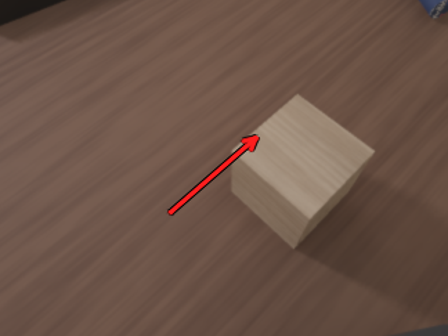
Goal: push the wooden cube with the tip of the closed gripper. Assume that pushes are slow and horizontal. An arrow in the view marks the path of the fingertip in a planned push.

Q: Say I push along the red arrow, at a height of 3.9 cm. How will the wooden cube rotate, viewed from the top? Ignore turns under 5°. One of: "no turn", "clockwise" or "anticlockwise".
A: clockwise
